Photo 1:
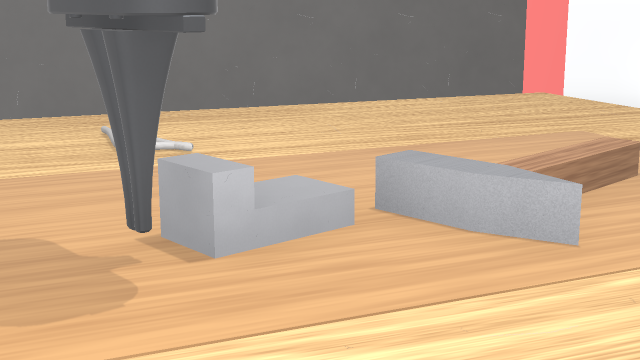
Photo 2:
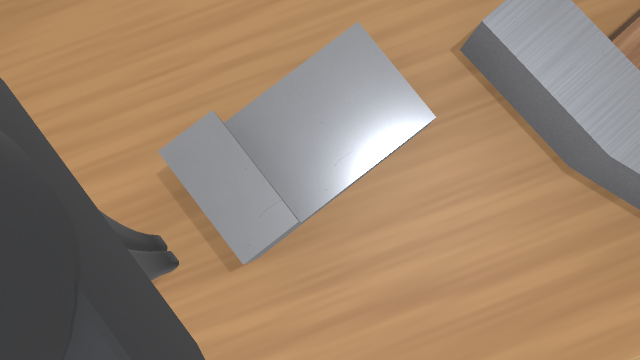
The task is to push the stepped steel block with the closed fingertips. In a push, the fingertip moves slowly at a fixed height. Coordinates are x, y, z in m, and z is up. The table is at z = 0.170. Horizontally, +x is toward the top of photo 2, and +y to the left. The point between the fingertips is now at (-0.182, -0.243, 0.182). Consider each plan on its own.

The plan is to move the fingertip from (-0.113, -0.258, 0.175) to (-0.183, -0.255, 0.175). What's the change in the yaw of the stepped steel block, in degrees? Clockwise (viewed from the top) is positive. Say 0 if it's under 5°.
-36

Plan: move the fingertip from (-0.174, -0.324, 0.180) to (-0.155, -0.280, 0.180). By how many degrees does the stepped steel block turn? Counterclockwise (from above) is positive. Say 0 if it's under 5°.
-21

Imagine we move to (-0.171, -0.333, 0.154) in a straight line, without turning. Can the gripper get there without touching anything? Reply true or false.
false

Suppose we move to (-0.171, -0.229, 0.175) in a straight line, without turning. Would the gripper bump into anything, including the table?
No.

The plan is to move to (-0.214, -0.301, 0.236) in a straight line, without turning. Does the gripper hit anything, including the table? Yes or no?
No

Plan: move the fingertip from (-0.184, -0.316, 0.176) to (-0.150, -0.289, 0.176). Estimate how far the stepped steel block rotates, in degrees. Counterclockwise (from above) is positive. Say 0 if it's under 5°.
0

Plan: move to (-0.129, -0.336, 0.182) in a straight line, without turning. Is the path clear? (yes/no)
no

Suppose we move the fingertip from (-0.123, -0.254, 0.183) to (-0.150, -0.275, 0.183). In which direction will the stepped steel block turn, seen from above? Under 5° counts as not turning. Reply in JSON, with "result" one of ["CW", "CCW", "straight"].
{"result": "CCW"}

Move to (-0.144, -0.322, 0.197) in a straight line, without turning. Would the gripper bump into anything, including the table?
Yes.

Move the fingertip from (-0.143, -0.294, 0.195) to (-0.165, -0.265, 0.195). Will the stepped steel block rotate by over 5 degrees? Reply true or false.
false
